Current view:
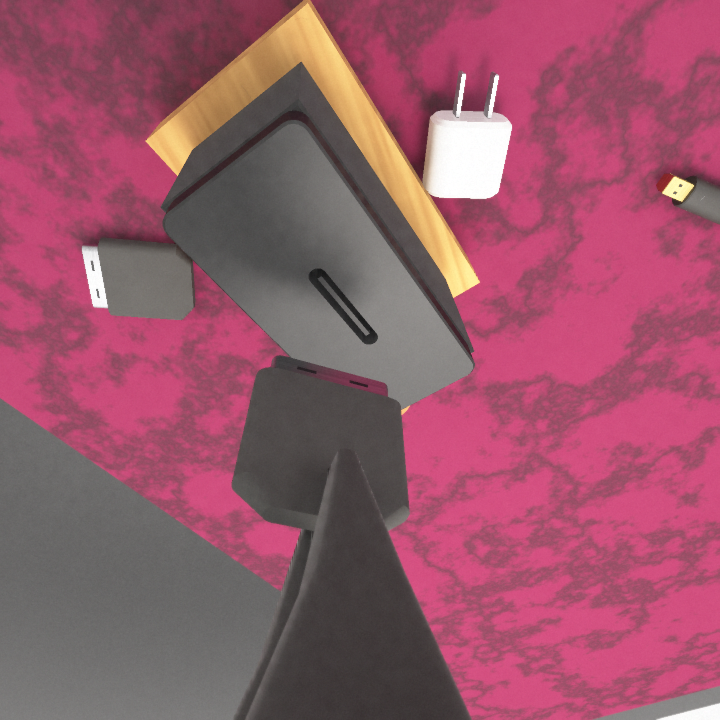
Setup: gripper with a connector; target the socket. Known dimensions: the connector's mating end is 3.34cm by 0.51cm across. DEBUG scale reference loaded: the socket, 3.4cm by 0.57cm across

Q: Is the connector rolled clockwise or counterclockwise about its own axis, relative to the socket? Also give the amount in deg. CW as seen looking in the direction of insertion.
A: counterclockwise, 36.4 deg
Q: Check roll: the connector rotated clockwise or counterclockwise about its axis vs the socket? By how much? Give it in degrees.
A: counterclockwise, 36.4 deg
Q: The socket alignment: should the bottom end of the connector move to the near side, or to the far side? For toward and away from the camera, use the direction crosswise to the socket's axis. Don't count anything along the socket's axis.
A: near side
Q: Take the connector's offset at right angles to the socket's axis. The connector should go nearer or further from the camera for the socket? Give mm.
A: Nearer, 3.1 mm.
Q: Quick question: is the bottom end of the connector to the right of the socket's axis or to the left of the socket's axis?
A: left
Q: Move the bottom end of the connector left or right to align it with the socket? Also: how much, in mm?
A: right, 5.5 mm
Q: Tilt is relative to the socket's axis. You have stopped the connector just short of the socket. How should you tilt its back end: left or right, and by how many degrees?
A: Right, 4.2°
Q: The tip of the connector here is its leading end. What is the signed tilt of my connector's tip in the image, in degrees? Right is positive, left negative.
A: 4.2°
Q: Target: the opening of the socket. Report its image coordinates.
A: (344, 308)
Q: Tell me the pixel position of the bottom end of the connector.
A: (330, 375)
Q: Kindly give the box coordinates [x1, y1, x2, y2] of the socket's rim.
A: [305, 265, 380, 346]
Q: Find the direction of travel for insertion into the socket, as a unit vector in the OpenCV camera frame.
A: [-0.07, -0.62, 0.78]
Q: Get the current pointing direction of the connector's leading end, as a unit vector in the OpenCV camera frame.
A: [0.00, -0.64, 0.77]
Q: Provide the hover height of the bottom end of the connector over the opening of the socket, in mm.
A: 28.4 mm
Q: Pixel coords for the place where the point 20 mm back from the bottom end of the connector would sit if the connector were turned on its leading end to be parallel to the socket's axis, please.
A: (333, 426)
